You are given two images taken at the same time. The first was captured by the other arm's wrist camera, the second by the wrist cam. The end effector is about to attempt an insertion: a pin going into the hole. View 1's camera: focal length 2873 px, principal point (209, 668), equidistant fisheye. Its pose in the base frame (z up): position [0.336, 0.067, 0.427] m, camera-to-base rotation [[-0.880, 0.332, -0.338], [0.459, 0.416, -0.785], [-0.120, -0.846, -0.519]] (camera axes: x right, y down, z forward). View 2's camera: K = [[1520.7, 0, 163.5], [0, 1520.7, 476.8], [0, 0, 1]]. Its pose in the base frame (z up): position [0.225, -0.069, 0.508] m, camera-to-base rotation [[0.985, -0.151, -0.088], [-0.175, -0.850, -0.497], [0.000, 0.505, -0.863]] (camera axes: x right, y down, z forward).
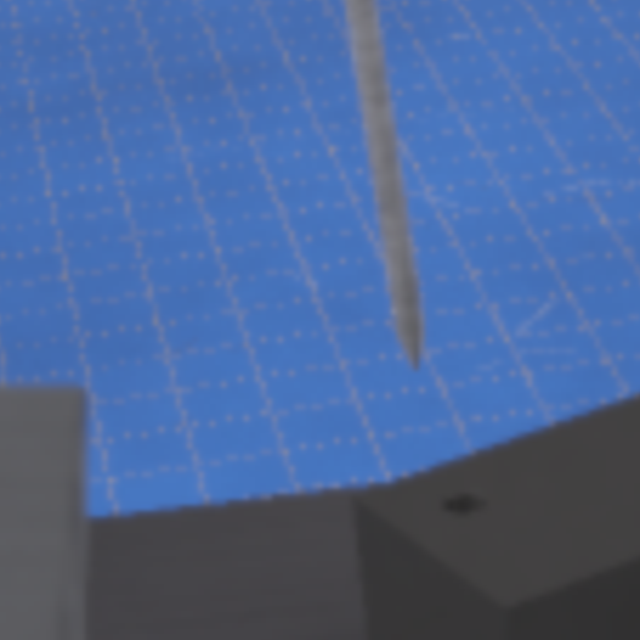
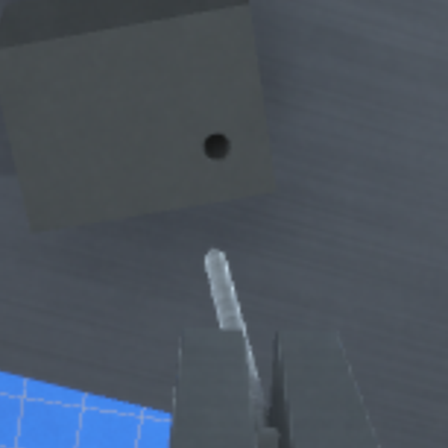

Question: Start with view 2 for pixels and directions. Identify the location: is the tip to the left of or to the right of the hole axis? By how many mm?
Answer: left, 1.7 mm

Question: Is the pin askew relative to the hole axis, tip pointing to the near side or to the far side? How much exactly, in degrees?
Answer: far side, 2°

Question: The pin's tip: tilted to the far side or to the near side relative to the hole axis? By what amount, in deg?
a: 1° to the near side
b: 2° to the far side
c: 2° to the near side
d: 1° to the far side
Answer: b

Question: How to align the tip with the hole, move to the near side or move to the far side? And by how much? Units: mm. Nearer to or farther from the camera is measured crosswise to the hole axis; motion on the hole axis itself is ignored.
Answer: near side, 11.8 mm

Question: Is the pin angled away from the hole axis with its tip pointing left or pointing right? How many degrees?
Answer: left, 4°
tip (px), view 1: (416, 370)
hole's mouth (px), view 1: (464, 501)
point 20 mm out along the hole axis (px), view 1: (447, 307)
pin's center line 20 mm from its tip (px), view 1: (388, 182)
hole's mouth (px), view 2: (216, 147)
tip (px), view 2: (212, 249)
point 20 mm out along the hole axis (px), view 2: (220, 196)
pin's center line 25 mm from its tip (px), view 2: (229, 316)
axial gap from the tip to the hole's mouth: 8.5 mm
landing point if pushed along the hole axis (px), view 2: (210, 227)
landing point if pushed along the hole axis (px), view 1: (423, 448)

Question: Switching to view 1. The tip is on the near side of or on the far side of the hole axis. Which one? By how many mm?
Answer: far side, 11.4 mm

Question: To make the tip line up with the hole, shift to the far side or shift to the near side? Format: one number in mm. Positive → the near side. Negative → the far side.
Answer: 11.4
